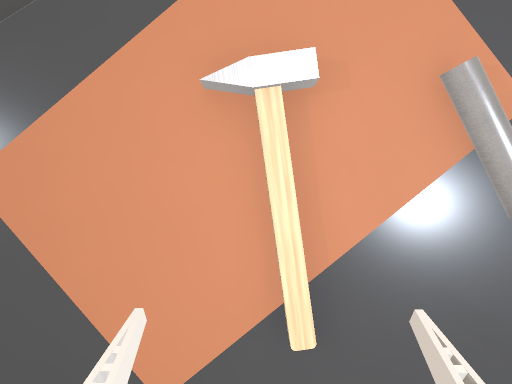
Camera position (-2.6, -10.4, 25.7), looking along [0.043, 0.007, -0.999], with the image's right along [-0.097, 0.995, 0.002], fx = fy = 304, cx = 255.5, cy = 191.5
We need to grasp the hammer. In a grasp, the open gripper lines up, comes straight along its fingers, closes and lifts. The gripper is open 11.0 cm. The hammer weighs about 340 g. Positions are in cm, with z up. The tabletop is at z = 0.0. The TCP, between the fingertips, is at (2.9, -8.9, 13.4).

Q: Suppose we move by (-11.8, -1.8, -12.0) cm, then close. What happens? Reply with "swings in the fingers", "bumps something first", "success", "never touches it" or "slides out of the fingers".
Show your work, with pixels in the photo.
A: Open fingertips: (189, 97) and (328, 98)
Their height above the table: 1.4 cm
Way in: clear.
The fingers overlap it by 0.6 cm from their tips.
Width at the pads: 2.1 cm
Once gripped, the pads press on it about 5° from head-on.
Weight: about 340 g
Center of mass: (271, 94)
The pads can hold that.
Answer: success

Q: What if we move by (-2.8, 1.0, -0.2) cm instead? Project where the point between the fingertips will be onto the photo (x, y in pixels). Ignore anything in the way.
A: (308, 250)

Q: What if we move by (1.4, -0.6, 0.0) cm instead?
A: (261, 347)

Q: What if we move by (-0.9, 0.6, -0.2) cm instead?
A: (293, 293)

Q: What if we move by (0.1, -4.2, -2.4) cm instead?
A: (189, 286)

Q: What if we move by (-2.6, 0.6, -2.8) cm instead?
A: (291, 241)

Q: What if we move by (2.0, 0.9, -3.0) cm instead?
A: (287, 327)

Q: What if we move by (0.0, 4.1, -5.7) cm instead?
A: (338, 278)

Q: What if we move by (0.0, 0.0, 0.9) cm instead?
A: (280, 325)
